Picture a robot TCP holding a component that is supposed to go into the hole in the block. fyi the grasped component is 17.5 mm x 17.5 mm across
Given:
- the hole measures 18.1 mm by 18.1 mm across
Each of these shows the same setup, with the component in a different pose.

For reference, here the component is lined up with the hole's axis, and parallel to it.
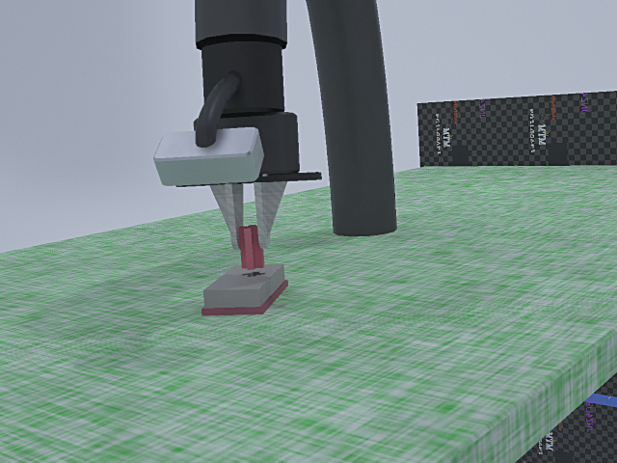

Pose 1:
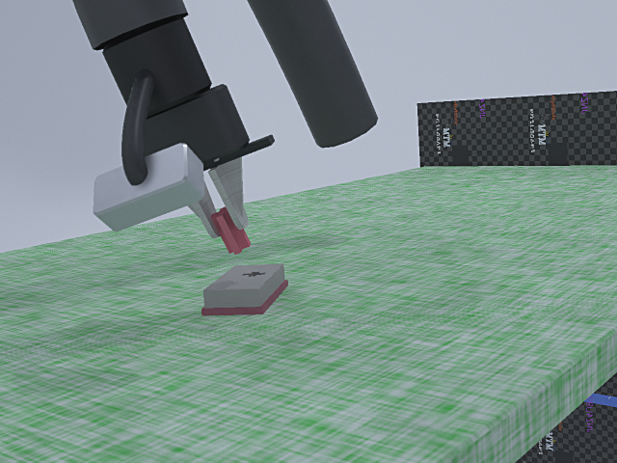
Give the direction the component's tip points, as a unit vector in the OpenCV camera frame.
[0.40, 0.85, 0.36]

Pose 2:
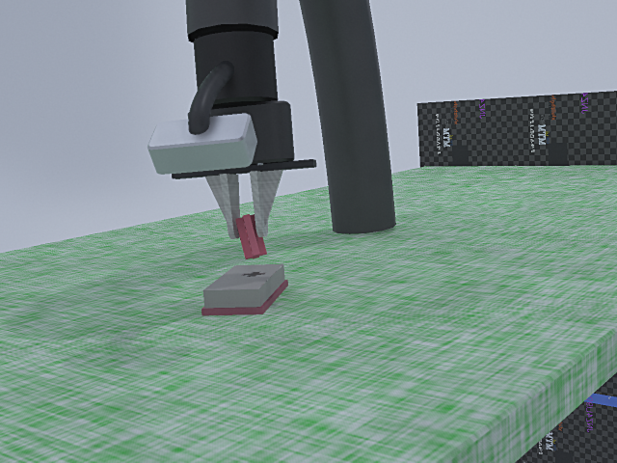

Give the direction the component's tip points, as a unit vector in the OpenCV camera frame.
[0.26, 0.95, -0.16]

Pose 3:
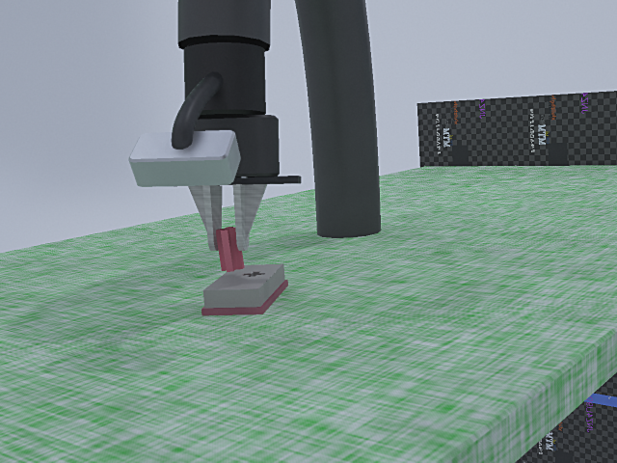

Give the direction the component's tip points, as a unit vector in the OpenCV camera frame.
[0.13, 0.98, 0.14]
